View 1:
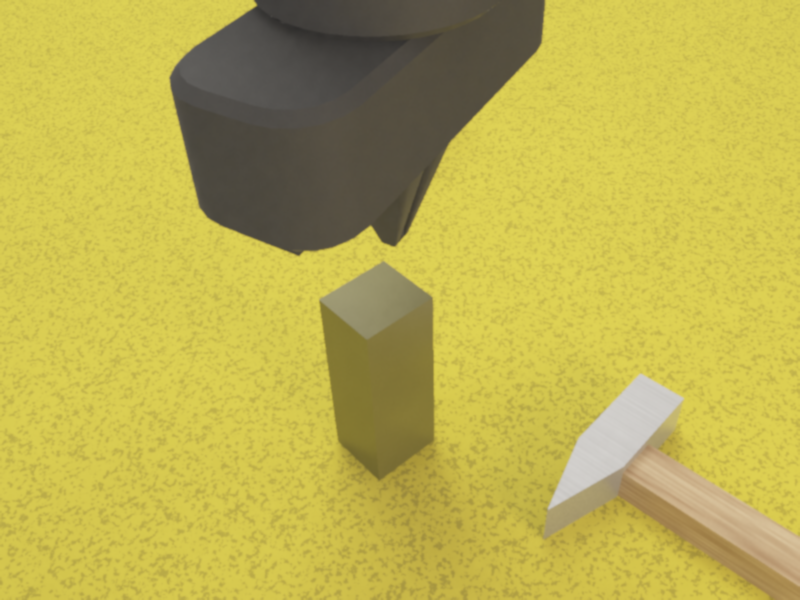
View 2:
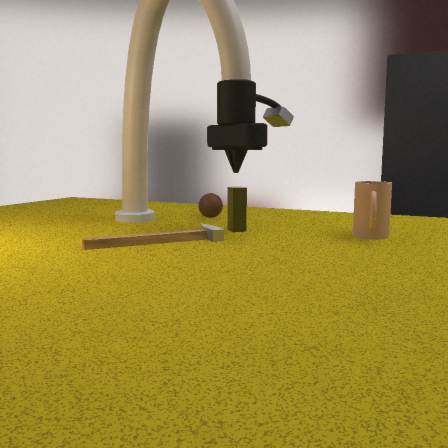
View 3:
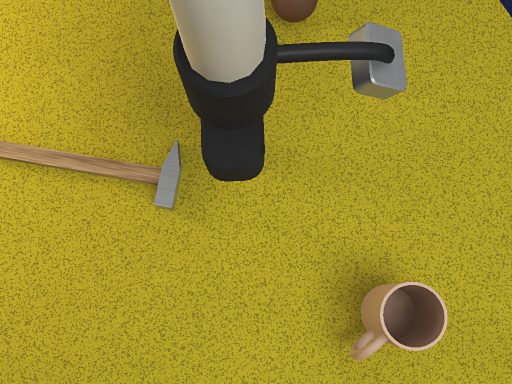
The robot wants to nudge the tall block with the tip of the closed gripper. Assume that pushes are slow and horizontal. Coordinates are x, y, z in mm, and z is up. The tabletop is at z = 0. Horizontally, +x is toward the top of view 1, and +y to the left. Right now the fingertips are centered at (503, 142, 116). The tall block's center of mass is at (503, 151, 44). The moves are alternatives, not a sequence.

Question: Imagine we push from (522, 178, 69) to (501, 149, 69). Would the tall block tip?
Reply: Yes.

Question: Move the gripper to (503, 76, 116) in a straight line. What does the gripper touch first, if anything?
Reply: Nothing
